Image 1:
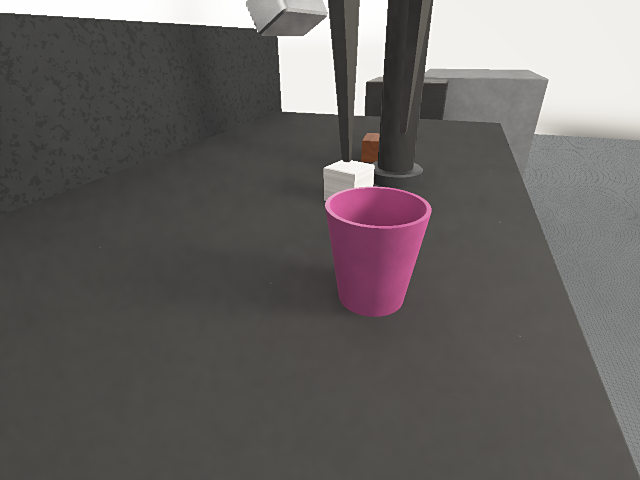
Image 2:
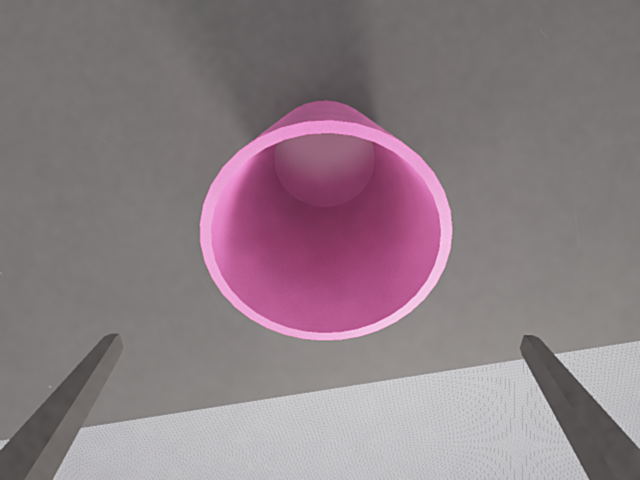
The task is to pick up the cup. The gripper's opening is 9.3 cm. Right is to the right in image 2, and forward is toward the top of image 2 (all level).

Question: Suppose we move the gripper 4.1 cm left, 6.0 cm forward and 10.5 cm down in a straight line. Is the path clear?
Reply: No
